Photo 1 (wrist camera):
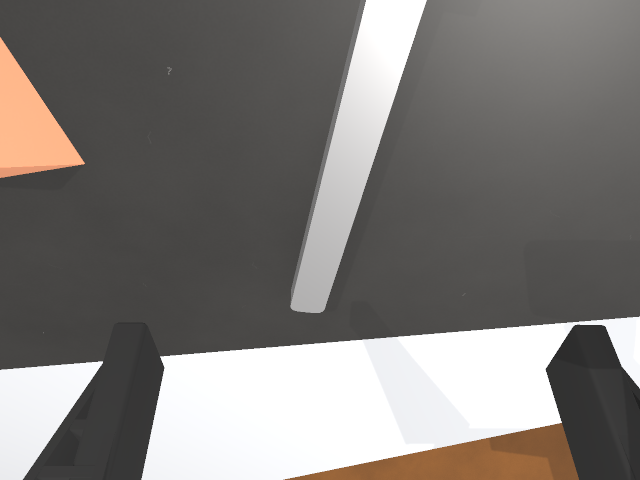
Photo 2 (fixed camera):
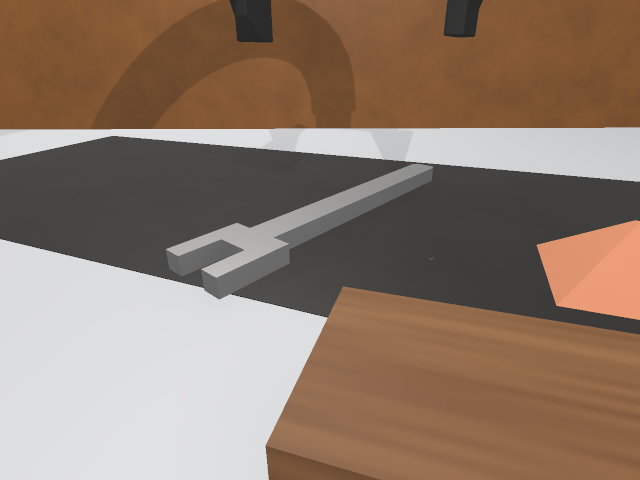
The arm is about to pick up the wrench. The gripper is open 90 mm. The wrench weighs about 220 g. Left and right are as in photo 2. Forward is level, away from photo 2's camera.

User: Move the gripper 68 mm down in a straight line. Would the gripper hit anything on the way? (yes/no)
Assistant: no
